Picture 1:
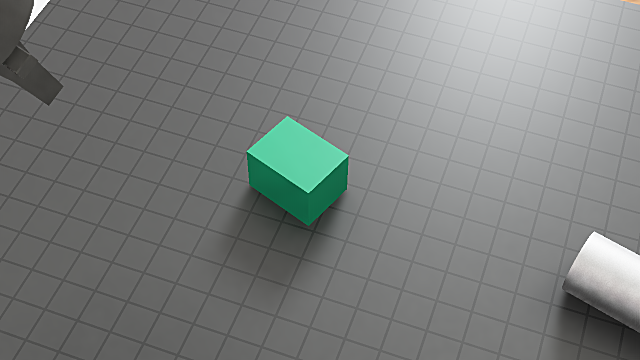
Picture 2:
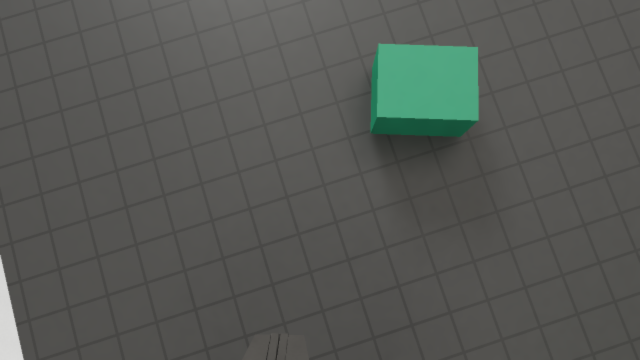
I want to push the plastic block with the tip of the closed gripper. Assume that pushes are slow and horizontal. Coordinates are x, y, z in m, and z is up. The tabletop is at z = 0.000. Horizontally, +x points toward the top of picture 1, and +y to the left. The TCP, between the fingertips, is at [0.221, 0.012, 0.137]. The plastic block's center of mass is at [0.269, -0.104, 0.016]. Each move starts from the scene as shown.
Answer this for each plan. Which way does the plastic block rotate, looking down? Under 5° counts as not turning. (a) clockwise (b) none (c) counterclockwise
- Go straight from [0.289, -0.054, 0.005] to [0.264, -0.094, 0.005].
c
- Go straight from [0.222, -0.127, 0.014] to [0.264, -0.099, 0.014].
a
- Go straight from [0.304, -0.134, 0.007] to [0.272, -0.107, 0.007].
b
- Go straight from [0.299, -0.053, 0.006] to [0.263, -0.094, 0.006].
c
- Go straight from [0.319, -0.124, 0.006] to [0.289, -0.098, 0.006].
c
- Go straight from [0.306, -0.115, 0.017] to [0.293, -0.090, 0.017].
c
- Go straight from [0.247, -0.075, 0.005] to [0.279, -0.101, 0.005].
a
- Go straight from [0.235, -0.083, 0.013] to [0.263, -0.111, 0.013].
c
